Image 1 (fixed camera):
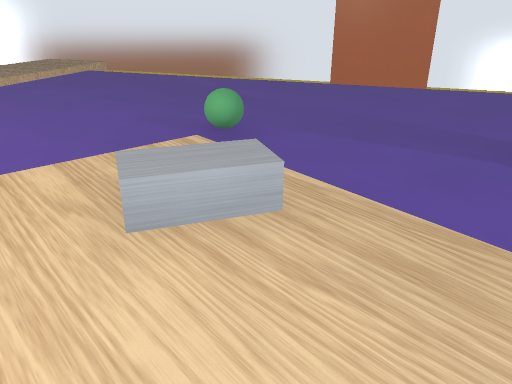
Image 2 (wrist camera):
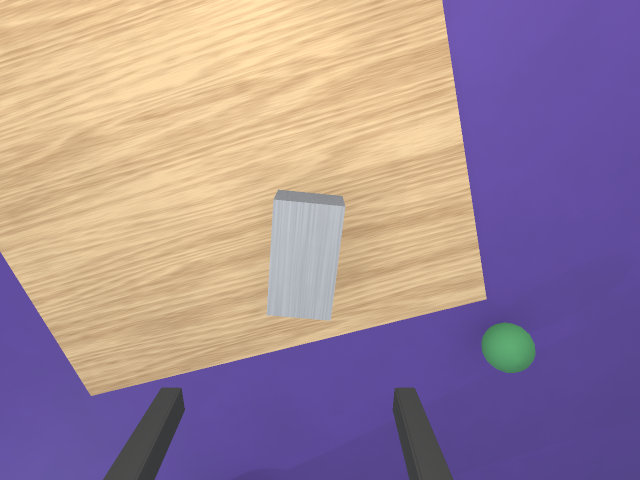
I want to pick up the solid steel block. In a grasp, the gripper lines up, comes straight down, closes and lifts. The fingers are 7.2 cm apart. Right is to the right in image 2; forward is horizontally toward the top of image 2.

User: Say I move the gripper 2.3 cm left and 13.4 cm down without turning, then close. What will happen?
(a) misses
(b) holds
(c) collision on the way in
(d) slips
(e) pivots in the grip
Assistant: c

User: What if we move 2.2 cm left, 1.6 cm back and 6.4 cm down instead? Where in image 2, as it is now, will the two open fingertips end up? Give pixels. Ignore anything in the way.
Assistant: (186, 331) and (325, 332)

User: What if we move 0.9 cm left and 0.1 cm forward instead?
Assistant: (155, 395) and (366, 395)
